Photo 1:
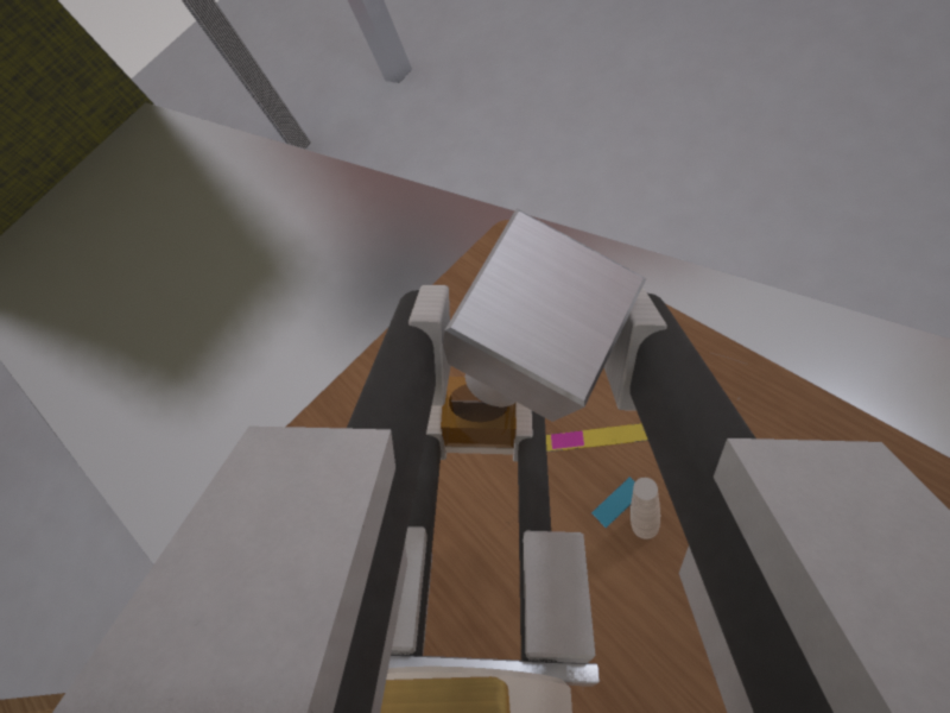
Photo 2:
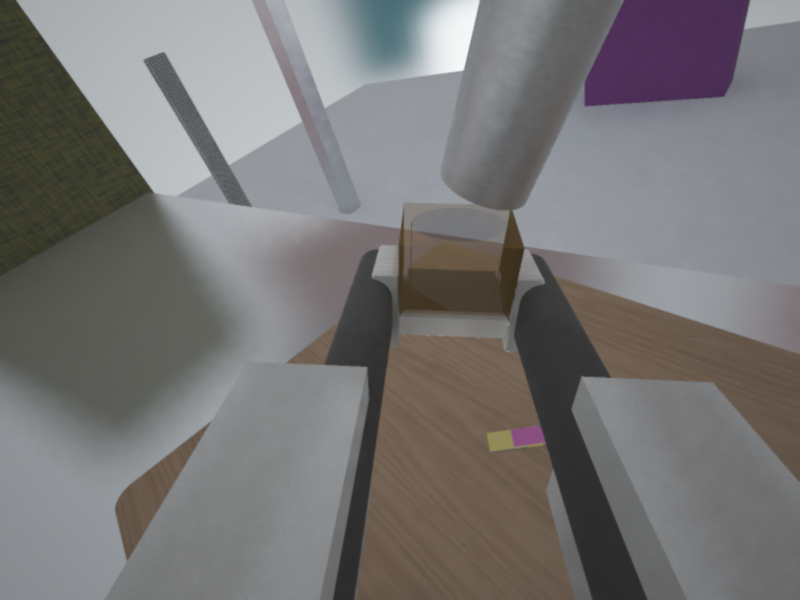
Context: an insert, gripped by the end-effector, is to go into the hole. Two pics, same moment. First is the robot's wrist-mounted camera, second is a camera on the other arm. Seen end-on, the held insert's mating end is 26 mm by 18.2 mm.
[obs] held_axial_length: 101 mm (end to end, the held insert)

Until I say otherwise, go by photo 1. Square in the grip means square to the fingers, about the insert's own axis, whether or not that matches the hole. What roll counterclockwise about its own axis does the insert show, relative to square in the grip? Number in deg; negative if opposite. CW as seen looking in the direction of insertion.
-27

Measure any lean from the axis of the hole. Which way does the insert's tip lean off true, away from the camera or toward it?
Away

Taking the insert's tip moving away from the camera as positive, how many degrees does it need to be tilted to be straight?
-17°

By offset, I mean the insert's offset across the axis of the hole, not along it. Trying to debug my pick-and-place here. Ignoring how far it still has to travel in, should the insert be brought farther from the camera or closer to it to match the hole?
Closer

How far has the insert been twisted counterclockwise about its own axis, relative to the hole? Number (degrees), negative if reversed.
-26

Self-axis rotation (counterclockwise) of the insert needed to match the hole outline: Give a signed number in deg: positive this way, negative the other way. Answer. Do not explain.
26

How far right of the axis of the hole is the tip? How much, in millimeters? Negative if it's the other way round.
6

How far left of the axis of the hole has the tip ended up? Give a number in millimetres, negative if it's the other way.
-6
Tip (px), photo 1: (492, 383)
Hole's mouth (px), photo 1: (479, 401)
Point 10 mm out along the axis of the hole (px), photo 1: (478, 391)
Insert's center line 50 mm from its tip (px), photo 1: (512, 355)
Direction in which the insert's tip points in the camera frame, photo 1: [-0.10, 0.22, 0.97]
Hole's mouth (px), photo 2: (458, 223)
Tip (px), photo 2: (483, 183)
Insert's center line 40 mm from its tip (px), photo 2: (539, 23)
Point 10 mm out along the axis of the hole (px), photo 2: (462, 190)
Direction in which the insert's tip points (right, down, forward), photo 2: [-0.11, 0.54, 0.83]
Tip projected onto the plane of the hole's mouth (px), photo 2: (478, 217)
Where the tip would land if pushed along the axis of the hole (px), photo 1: (492, 394)

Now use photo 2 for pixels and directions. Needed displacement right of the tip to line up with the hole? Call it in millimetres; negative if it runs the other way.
-6
